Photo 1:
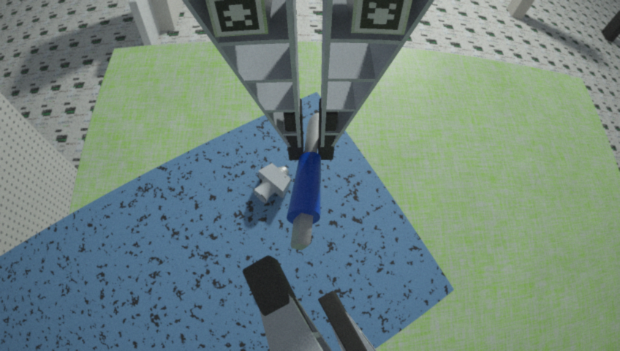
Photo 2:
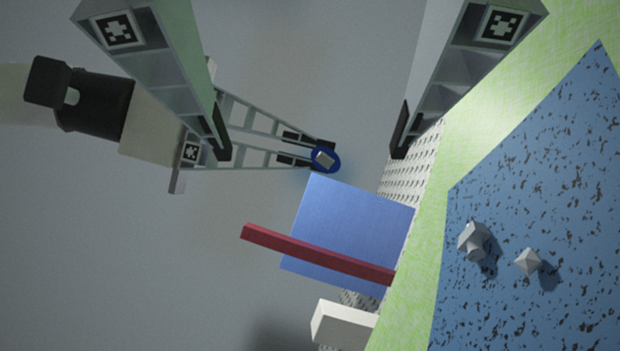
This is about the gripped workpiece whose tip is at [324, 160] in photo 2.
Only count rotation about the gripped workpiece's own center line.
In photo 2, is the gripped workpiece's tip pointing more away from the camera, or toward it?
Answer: toward

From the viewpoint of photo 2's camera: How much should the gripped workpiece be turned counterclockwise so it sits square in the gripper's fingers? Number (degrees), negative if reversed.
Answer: 23
